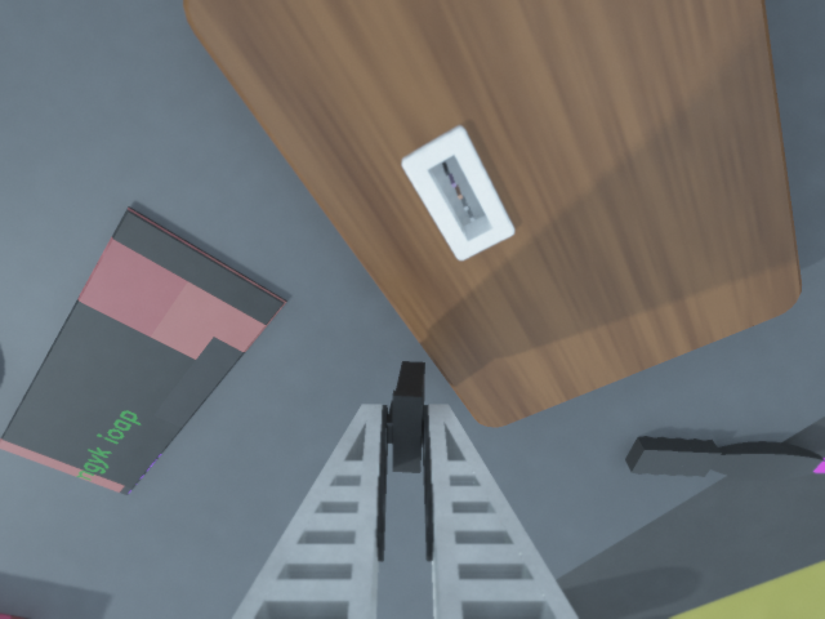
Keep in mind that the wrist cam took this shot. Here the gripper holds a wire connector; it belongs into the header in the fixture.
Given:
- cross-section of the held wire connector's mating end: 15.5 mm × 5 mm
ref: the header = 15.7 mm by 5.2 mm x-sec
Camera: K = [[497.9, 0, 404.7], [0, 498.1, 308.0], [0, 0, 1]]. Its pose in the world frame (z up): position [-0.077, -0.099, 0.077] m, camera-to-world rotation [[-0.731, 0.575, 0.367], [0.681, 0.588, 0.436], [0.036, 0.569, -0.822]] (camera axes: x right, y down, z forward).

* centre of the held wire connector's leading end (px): (413, 392)
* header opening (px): (461, 200)
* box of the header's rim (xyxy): [426, 154, 493, 241]
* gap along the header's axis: 2.3 mm
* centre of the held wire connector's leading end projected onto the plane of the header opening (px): (412, 385)

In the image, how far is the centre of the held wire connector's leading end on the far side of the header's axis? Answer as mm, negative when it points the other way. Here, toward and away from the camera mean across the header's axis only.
42.0

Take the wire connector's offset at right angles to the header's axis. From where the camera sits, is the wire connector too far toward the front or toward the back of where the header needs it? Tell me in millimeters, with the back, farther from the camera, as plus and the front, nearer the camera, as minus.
+42.0 mm

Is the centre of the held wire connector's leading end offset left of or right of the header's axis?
left

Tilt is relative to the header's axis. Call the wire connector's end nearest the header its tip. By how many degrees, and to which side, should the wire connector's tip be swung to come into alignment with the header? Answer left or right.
5 degrees, left

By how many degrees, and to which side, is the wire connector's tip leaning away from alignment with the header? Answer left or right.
5 degrees, right

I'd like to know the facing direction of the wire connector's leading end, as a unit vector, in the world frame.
[0.08, 0.27, -0.96]

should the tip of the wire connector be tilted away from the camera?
no

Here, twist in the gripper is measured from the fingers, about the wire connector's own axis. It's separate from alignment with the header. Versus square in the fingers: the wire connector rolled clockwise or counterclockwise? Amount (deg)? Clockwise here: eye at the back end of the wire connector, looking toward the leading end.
0°

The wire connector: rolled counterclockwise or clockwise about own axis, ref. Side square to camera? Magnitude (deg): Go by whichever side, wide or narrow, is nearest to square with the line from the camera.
7° counterclockwise

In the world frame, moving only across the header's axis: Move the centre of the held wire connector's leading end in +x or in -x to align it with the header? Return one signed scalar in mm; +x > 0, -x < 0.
-35.8

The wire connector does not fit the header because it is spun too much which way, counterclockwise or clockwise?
clockwise

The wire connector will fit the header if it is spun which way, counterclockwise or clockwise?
counterclockwise

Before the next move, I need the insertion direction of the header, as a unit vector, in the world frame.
[0.00, 0.00, -1.00]

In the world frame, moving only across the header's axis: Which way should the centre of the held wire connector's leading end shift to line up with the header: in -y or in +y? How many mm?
26.5 mm -y
